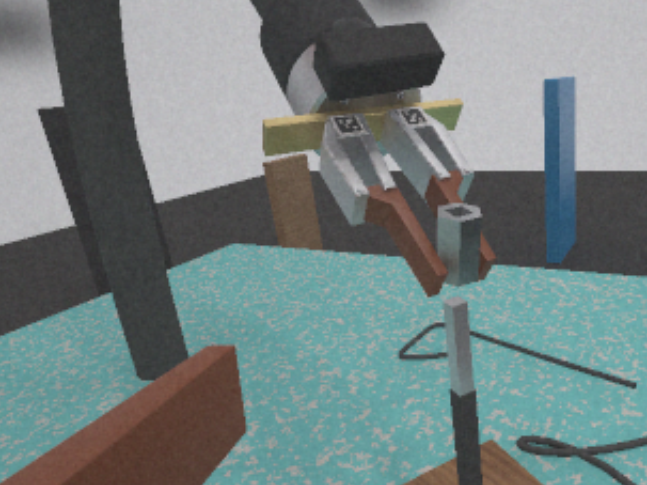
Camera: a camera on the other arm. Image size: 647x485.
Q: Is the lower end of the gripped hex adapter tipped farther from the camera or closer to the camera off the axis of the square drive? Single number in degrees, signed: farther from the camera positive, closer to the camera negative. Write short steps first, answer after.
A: If it were straight, the gripped hex adapter would be seen about 69° from end-on
It's seen about 60° from end-on
Its rear end leans 69 - 60 = 9° closer to the camera, so its lower end points farther from the camera
=> 9

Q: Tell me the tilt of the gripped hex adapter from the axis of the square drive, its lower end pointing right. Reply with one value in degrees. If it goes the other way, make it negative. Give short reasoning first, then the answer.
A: Lower end at (456, 275)
30 mm back along its center line: (458, 219)
If it were straight, that would be at (452, 216)
The difference has a component of 6.3 px right
At about 2.14 px/mm, that's 6.3 / 2.14 = 2.9 mm
Its rear end leans asin(2.9 / 30) = 6° that way, so its lower end points left
=> -6

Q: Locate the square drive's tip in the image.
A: (455, 301)

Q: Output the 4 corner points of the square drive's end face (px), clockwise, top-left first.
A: (442, 301), (457, 295), (468, 301), (452, 307)

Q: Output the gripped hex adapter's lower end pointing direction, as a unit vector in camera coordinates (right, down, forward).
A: [-0.02, 0.89, 0.46]

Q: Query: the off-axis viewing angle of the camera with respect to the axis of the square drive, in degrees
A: 66 deg

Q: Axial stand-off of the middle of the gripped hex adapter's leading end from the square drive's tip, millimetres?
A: 14.7 mm

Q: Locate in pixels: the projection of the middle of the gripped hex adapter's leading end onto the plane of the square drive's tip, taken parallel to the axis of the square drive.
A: (459, 302)

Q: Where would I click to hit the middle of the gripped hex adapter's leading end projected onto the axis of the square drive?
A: (452, 274)
